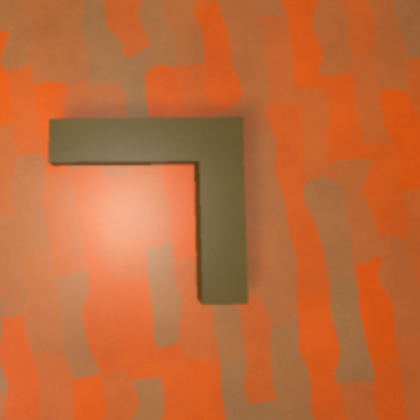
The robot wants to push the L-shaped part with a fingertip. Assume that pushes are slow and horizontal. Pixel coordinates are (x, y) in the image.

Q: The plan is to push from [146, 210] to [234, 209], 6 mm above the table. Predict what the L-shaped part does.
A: It slides, and turns counterclockwise by about 15° (seen from above).
